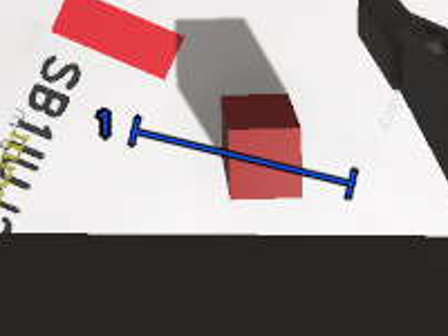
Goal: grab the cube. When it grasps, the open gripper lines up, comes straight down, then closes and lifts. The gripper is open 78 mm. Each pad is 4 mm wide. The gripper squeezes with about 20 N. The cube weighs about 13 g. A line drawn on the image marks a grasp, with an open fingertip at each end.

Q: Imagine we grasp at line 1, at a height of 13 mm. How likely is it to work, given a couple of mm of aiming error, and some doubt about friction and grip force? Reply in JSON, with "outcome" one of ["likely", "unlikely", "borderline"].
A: {"outcome": "likely"}
